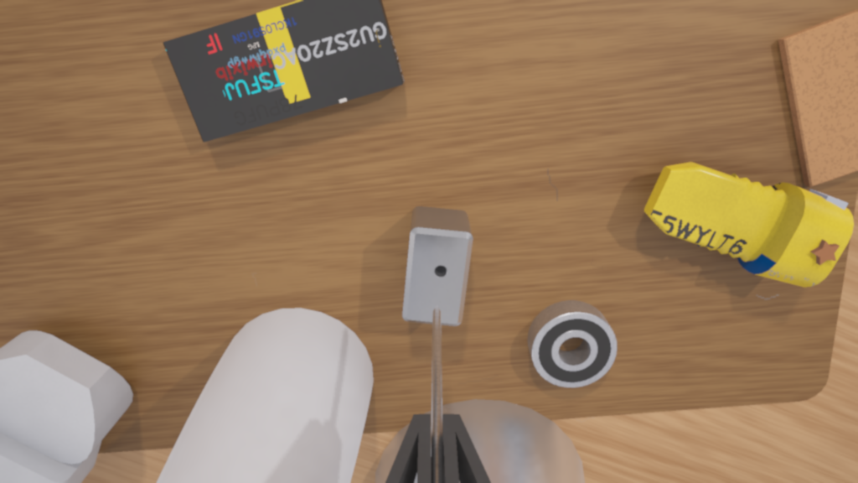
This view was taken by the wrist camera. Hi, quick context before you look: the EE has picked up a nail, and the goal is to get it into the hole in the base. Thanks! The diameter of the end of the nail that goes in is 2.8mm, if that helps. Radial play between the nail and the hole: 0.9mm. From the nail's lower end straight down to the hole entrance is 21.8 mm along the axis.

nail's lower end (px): (436, 305)
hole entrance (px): (440, 271)
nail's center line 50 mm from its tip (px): (436, 421)
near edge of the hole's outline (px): (440, 265)
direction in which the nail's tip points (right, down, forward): [0.01, -0.49, 0.87]
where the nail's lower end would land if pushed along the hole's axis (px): (435, 279)
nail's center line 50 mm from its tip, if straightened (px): (439, 393)
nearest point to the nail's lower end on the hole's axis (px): (442, 296)

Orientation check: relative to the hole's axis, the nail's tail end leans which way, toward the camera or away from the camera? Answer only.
away

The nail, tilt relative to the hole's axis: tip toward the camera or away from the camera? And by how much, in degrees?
toward, 9.9°

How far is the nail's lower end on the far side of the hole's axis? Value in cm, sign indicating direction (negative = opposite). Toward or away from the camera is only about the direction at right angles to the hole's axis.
0.3

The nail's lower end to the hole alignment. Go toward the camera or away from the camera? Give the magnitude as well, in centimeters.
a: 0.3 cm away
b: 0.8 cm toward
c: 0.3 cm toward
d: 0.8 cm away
c

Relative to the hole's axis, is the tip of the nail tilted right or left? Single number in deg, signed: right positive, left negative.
1.0
